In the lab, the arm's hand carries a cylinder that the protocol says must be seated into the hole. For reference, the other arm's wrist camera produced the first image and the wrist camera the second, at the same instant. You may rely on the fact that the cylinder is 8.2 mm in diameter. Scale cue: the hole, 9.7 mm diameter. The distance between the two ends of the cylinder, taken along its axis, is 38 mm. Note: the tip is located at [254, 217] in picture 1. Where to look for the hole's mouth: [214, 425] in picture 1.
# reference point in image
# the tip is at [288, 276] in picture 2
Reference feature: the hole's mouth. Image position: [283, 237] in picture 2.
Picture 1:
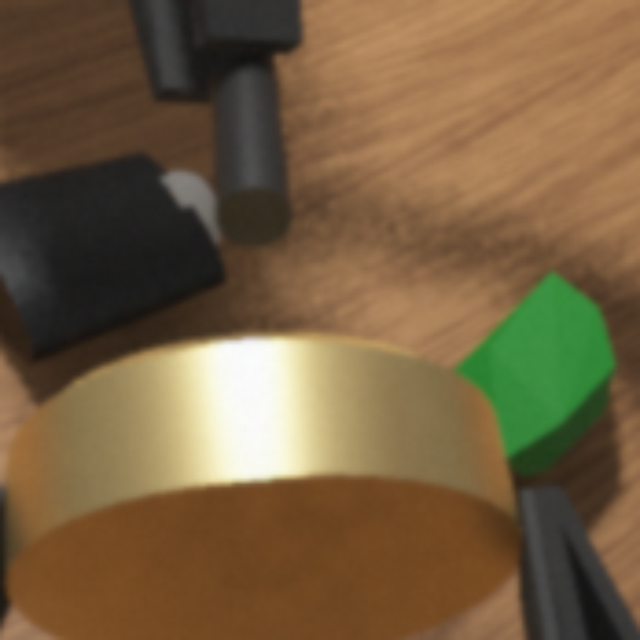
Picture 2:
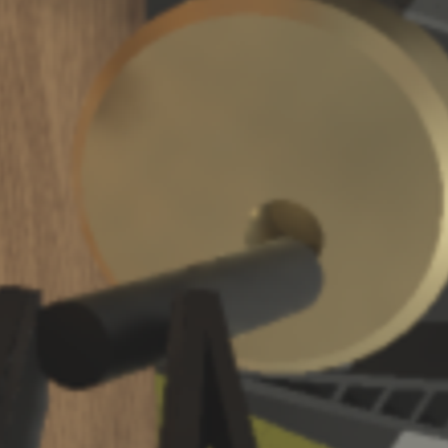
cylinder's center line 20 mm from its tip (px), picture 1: [247, 116]
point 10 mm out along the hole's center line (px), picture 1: [207, 343]
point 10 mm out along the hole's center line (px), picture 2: [260, 264]
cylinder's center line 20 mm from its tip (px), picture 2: [186, 309]
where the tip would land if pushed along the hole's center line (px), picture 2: [338, 212]
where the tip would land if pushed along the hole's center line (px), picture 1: [275, 399]

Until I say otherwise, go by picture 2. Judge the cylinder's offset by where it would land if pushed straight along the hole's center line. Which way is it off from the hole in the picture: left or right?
Right

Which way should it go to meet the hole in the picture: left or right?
Left

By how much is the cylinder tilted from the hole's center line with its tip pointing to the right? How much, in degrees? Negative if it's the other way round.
13

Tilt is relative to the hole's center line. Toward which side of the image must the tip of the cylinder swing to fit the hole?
Left

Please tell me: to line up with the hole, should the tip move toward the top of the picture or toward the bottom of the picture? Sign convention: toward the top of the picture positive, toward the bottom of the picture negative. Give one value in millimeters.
-4

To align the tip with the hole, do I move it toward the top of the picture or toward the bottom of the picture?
down

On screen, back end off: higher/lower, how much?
Higher, 8°

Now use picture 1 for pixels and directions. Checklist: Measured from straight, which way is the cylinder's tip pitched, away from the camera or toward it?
The tip is pitched 16° toward the camera.

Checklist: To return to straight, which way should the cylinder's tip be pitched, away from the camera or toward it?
The tip should be pitched 16° away from the camera.
